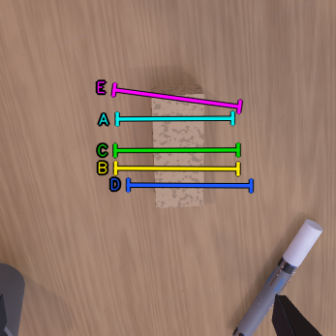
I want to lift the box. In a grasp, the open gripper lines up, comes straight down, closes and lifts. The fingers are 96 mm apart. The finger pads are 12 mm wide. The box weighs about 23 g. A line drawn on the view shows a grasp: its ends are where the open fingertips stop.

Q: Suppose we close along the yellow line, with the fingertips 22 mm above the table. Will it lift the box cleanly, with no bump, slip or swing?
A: Yes.
